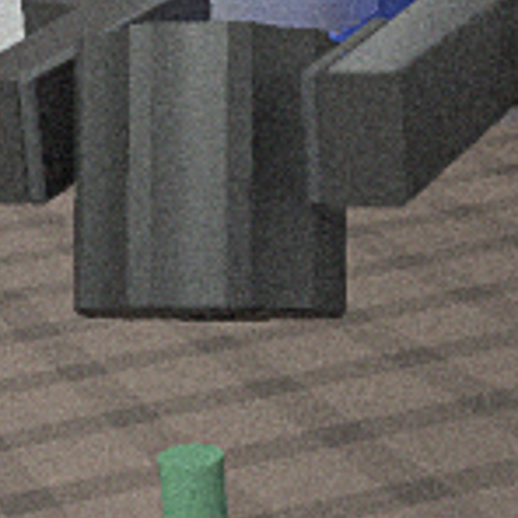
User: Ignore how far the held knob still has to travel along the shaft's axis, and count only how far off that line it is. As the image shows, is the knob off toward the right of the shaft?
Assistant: Yes
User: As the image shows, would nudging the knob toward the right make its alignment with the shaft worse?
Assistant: Yes
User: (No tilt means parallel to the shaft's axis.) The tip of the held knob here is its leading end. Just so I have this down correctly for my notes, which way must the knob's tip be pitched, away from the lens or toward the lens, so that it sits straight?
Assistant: Away
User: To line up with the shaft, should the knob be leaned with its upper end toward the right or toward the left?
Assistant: Its upper end should be leaned toward the left.
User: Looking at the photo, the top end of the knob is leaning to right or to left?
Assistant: right
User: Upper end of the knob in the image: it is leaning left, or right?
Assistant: right
